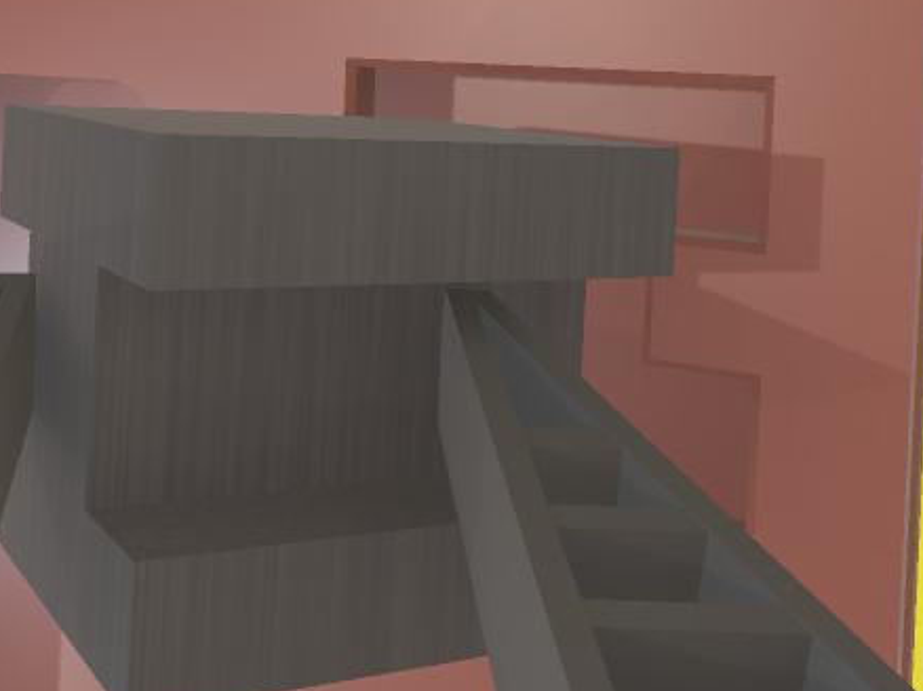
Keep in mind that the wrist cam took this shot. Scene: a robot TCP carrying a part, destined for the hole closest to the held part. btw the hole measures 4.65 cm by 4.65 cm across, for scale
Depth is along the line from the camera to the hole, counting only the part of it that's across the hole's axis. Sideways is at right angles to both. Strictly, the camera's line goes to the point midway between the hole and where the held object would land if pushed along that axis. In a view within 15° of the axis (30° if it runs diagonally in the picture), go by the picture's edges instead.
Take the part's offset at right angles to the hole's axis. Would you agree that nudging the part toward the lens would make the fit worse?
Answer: Yes
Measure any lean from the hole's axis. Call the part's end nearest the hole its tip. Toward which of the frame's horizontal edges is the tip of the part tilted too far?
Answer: Toward the bottom edge
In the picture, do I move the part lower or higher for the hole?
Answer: Move it higher in the picture.
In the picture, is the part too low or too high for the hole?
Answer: It's too low in the picture.
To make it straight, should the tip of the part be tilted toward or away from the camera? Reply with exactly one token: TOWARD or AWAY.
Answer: AWAY
